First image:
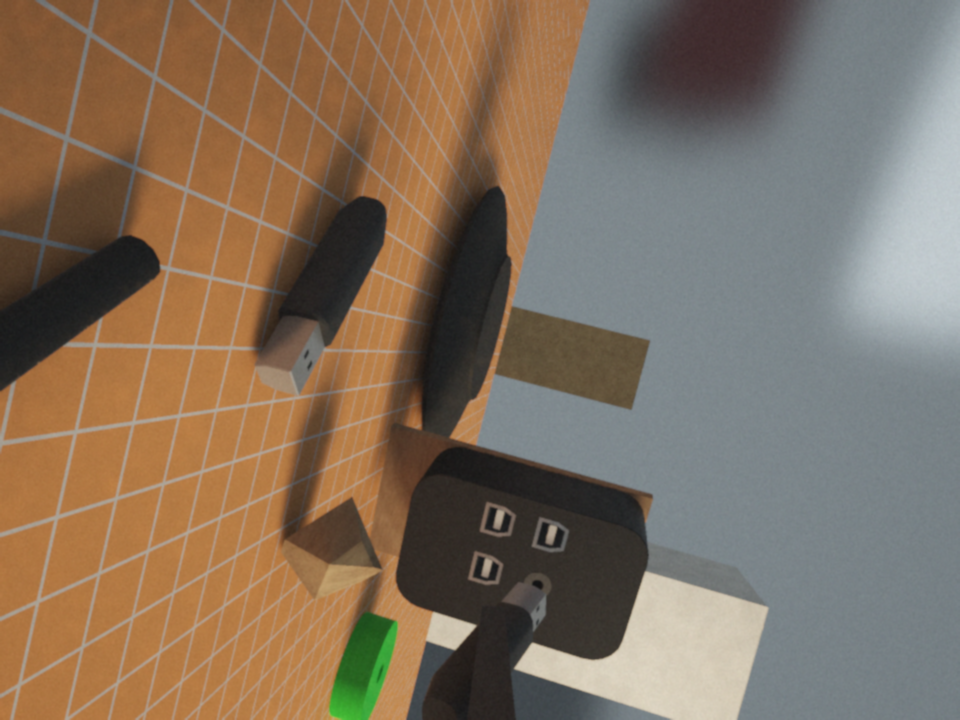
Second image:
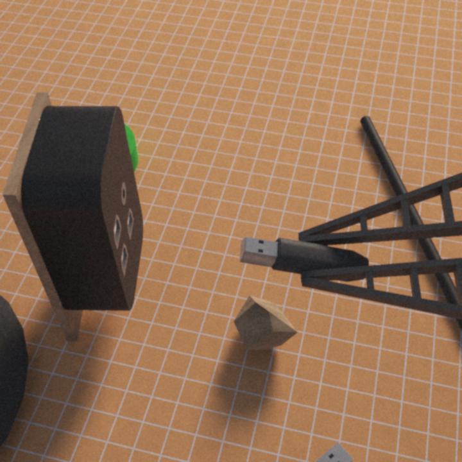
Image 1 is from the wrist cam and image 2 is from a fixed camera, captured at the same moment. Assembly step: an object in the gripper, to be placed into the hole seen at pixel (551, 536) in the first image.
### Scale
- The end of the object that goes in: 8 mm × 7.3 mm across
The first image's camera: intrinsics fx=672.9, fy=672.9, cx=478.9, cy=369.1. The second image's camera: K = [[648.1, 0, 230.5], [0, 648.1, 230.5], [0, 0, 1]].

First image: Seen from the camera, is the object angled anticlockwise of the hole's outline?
Yes
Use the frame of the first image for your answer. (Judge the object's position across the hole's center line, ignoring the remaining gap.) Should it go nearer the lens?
No
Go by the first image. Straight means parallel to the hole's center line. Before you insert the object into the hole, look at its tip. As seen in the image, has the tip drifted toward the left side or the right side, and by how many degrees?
The right side, 15 degrees
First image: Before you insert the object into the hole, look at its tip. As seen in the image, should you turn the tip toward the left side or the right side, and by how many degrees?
The left side, 15 degrees
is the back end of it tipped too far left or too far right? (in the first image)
left
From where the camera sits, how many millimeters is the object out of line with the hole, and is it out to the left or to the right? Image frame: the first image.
2 mm, to the left
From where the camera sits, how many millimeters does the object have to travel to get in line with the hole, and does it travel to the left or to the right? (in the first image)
2 mm, to the right
